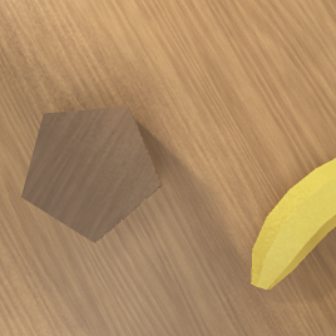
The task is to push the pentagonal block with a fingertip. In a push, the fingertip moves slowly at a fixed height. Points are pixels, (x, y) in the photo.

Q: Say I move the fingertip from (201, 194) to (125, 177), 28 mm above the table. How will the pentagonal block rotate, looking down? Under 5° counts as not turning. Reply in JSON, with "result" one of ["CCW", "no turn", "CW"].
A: {"result": "no turn"}
